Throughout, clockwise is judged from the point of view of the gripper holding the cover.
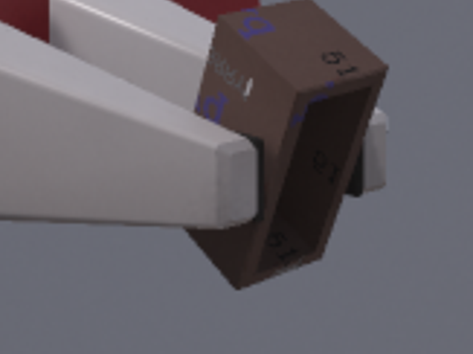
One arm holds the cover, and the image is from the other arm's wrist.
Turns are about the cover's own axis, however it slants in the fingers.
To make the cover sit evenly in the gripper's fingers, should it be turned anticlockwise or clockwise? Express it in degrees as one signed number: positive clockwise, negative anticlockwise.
-6
